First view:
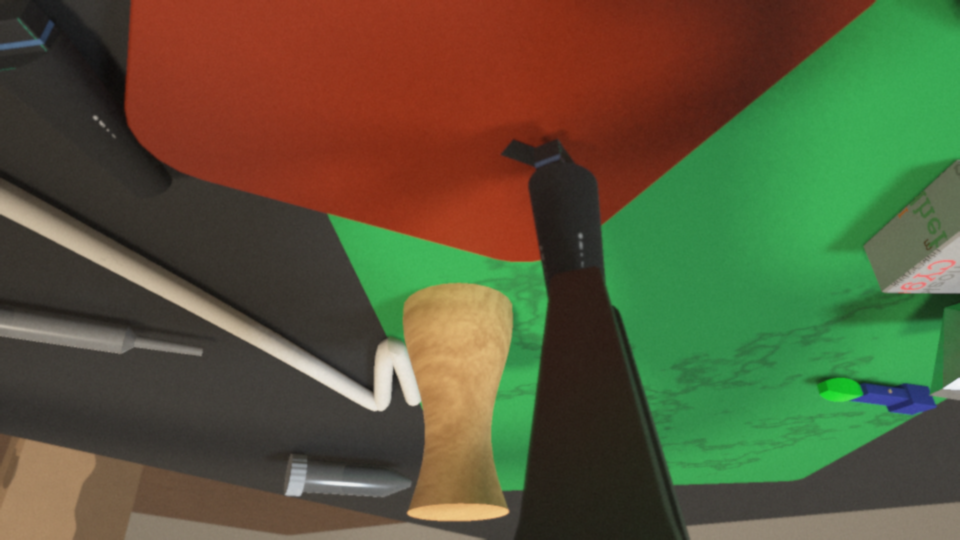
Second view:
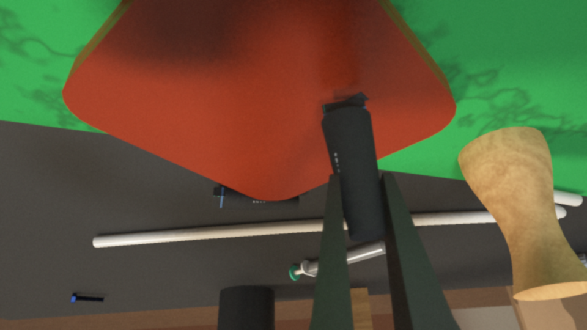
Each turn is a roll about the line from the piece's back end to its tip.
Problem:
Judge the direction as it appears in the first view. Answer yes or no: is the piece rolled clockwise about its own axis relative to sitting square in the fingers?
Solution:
No

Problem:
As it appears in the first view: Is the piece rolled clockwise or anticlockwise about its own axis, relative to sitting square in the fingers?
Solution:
Anticlockwise

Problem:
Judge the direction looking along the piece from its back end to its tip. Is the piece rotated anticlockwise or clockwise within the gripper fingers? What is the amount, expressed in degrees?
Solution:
8.0 degrees anticlockwise
